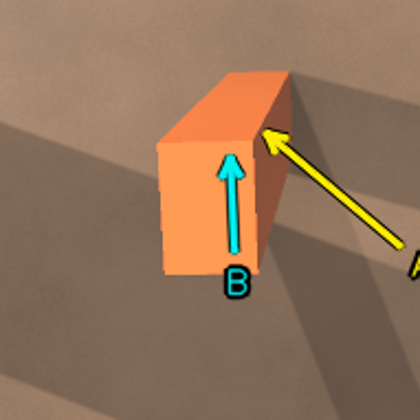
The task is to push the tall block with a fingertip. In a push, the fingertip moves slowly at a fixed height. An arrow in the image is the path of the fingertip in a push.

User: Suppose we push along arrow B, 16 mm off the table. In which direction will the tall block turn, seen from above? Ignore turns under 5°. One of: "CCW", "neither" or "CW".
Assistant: CW
